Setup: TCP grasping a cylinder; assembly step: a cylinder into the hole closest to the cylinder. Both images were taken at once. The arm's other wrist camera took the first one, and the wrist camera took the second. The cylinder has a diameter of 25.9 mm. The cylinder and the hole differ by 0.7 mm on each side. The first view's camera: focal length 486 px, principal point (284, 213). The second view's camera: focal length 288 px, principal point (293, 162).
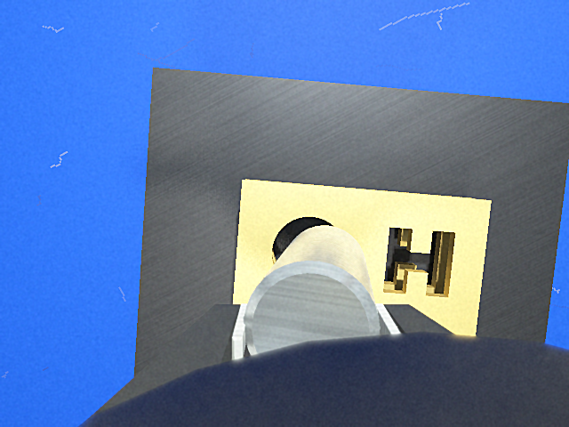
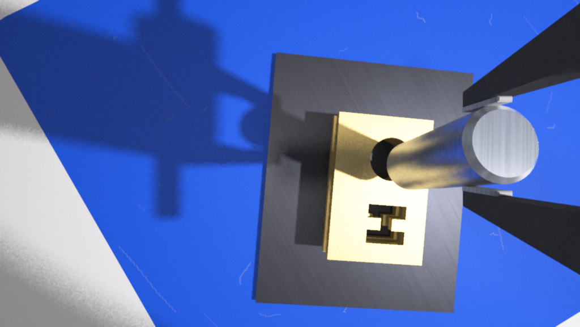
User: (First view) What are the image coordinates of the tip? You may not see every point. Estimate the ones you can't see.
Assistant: (324, 264)
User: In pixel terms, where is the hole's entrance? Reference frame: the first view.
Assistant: (308, 253)
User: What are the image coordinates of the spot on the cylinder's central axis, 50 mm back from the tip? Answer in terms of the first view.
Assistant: (315, 306)
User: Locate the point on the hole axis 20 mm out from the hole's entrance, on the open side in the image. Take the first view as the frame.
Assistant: (312, 263)
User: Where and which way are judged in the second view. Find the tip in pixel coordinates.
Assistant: (408, 166)
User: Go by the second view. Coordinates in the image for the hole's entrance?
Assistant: (391, 159)
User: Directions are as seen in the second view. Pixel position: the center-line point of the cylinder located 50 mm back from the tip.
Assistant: (469, 151)
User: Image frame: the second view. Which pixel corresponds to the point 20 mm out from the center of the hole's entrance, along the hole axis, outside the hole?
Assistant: (406, 159)
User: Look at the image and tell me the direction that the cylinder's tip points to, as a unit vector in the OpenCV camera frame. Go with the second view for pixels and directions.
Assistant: [-0.06, 0.12, 0.99]
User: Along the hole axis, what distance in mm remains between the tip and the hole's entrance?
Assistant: 22.7 mm
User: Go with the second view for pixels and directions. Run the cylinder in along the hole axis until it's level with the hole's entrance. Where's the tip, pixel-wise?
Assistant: (391, 165)
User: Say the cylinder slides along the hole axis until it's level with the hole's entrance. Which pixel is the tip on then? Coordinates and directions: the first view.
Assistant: (319, 253)
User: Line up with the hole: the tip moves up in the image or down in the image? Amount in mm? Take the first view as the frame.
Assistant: 0.0 mm
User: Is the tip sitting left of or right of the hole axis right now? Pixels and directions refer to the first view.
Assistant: Right
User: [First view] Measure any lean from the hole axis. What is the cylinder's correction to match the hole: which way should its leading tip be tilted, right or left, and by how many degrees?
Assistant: Left, 7 degrees
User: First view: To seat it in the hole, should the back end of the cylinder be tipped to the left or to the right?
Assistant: right
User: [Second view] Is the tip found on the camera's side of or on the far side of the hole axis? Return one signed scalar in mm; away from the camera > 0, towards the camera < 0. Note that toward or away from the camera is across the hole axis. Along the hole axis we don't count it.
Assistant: 0.1
